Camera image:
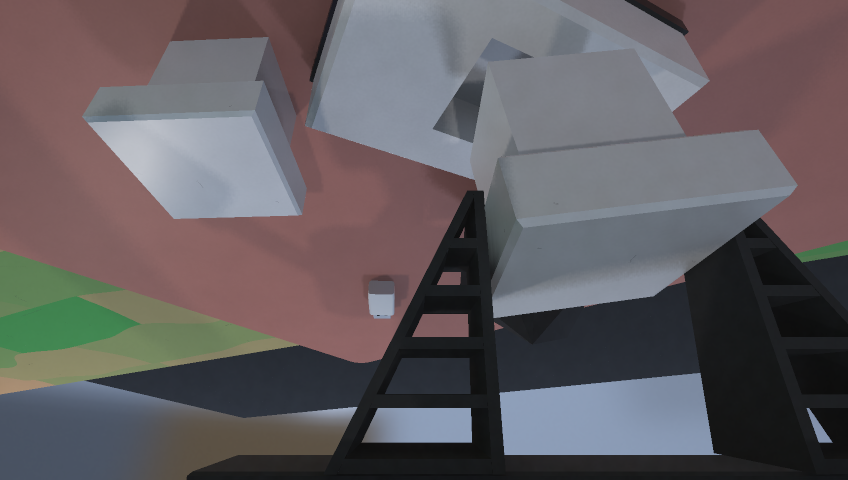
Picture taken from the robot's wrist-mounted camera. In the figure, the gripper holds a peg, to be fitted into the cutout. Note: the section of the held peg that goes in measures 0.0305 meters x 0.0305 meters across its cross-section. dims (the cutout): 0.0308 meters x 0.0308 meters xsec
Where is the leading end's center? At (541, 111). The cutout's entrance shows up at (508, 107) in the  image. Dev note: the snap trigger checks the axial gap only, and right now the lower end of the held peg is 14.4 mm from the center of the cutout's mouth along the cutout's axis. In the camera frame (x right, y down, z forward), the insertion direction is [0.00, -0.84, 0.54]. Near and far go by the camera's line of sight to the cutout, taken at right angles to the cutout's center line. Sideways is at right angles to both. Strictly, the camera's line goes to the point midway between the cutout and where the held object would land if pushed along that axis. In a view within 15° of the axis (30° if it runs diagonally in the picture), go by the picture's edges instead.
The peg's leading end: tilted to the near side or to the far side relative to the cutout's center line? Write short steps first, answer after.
If it were straight, the peg would be seen about 43° from end-on
It's seen about 50° from end-on
Its back end leans 50 - 43 = 7° to the far side, so its leading end points to the near side
So: near side

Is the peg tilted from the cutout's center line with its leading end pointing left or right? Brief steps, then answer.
Leading end at (541, 111)
30 mm back along its center line: (584, 220)
If it were straight, that would be at (566, 216)
The difference has a component of 17.4 px right
At about 5.42 px/mm, that's 17.4 / 5.42 = 3.2 mm
Its back end leans asin(3.2 / 30) = 6° that way, so its leading end points left
So: left

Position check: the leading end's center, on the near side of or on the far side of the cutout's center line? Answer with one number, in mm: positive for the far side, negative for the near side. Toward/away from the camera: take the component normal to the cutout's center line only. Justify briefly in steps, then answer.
Leading end at (541, 111), cutout at (508, 107)
Gap along the axis ≈ 14.4 mm
Pushed straight in, it lands at (532, 72)
Its miss has a component of 27.0 px to the near side
Scale that way ≈ 3.02 px/mm
Offset = 27.0 / 3.02 = 8.9 mm
So: -8.9

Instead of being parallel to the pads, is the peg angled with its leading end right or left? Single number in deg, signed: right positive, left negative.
-8

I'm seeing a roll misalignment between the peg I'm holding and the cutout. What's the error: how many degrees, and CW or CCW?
25° CCW

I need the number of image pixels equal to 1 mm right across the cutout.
3.8

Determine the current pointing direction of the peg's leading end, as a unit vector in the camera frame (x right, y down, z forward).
[-0.14, -0.87, 0.48]

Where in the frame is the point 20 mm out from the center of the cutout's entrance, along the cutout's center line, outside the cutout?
(517, 162)
